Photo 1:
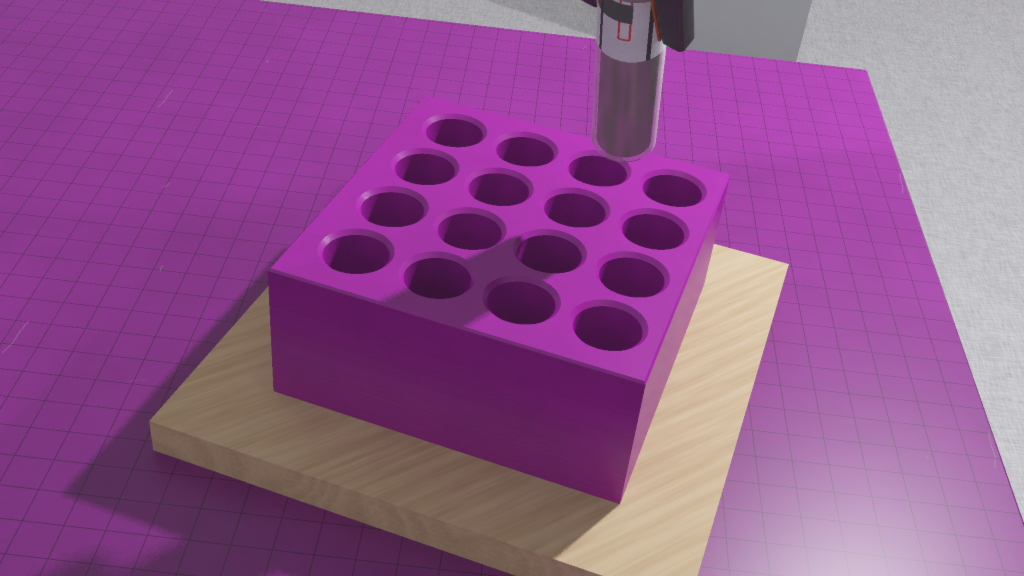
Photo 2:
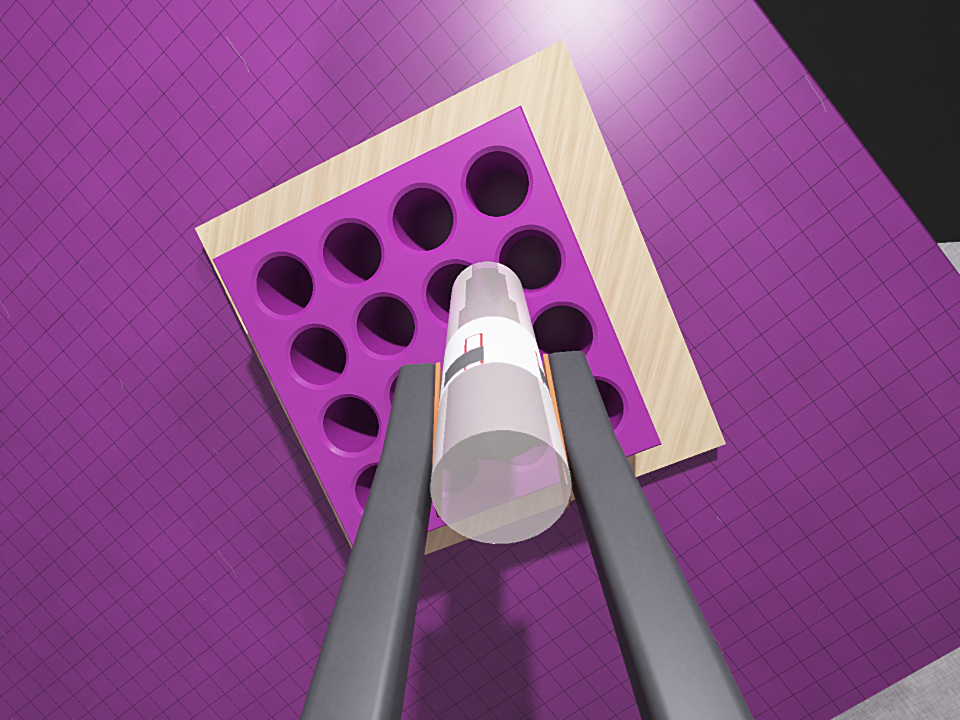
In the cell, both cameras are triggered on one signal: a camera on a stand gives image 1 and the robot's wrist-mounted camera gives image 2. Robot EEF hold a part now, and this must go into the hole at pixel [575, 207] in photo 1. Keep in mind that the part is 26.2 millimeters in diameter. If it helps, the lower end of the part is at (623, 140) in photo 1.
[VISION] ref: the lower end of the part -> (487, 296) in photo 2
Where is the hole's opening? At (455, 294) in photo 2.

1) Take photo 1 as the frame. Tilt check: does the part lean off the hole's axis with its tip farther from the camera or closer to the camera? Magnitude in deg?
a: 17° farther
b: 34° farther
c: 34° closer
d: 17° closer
a
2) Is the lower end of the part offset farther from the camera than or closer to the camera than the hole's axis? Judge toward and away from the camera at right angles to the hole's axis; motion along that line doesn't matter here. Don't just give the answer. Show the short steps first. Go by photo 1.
Tip at (623, 140), hole at (575, 207)
Gap along the axis ≈ 42.3 mm
Pushed straight in, it lands at (609, 224)
Its miss has a component of 12.1 px closer to the camera
Scale that way ≈ 1.29 px/mm
Offset = 12.1 / 1.29 = 9.4 mm
=> Closer
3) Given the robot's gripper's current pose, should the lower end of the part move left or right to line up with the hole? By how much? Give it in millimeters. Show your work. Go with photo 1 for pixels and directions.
Tip at (623, 140), hole at (575, 207)
Gap along the axis ≈ 42.3 mm
Pushed straight in, it lands at (609, 224)
Its miss has a component of 36.2 px right
Scale that way ≈ 2.31 px/mm
Offset = 36.2 / 2.31 = 15.7 mm
=> Left, 15.7 mm
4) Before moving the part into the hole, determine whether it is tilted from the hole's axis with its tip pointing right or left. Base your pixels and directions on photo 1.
Right
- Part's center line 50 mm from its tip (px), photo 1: (630, 48)
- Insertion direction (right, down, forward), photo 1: [-0.09, 0.78, 0.62]
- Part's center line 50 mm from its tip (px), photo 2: (491, 353)
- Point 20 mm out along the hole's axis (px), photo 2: (448, 296)
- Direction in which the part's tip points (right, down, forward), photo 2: [-0.01, -0.43, 0.90]
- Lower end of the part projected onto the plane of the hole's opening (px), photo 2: (496, 291)
